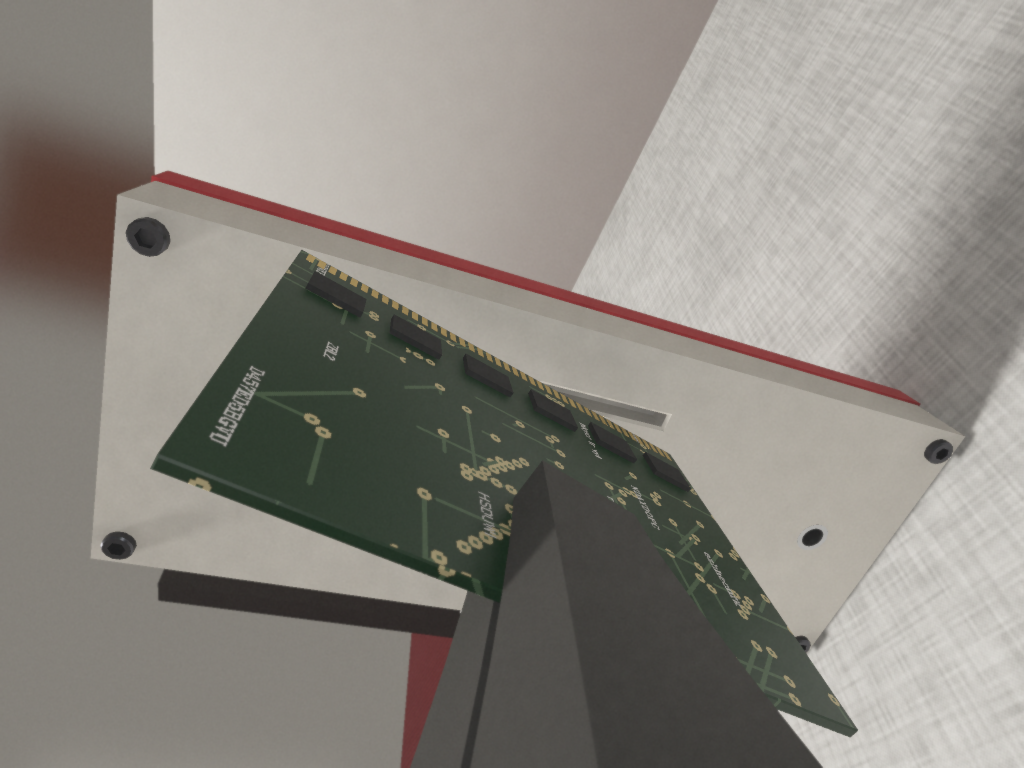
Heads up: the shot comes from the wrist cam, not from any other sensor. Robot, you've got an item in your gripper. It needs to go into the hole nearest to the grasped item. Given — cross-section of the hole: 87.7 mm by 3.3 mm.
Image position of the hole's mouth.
(482, 376)
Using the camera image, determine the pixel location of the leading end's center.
(507, 367)
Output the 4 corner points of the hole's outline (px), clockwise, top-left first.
(265, 314), (666, 415), (660, 427), (262, 330)
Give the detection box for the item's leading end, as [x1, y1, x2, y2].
[308, 255, 663, 455]
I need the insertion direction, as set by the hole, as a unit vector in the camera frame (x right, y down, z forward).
[-0.14, -0.44, 0.89]
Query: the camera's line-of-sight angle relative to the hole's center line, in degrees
26°
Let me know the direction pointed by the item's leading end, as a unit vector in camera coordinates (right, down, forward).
[-0.14, -0.44, 0.89]
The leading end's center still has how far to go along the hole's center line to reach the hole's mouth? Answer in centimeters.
0.63 cm
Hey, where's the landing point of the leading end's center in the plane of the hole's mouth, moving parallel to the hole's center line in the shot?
(503, 354)
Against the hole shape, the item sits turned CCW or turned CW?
CW
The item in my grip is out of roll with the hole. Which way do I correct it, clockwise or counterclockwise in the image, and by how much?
Counterclockwise, by 15°.
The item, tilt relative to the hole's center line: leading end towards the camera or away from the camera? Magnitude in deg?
0°
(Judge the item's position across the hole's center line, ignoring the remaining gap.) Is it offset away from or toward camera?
Toward
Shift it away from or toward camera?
Away
